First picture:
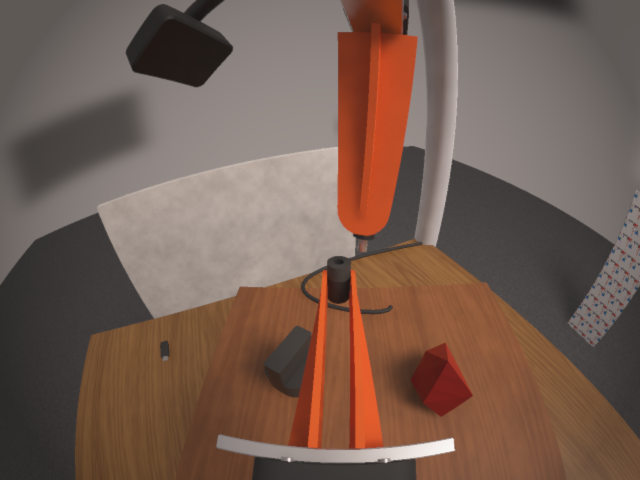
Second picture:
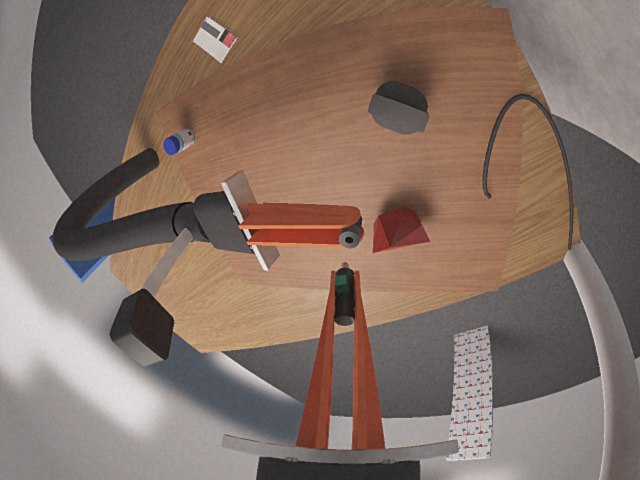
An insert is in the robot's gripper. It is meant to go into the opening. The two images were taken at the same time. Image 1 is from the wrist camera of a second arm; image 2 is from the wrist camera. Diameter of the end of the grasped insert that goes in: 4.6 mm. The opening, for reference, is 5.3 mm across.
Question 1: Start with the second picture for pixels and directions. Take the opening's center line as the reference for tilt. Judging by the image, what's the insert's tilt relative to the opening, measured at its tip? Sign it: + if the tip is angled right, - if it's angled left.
-8°
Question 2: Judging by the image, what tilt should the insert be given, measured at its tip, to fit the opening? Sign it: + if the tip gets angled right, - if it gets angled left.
8°
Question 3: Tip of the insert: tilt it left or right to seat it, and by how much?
Right by 8°
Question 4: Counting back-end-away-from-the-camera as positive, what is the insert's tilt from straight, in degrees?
3 degrees
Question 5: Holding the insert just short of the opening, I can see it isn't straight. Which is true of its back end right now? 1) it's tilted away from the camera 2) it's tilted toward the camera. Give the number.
1
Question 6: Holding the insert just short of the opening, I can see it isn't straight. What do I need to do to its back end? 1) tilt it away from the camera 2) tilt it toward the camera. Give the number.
2
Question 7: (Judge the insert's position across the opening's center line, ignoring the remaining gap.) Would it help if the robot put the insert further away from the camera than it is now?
No
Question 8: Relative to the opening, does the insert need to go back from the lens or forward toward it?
Forward toward the lens, 11.8 mm.
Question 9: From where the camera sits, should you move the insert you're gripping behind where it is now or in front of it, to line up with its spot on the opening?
In front
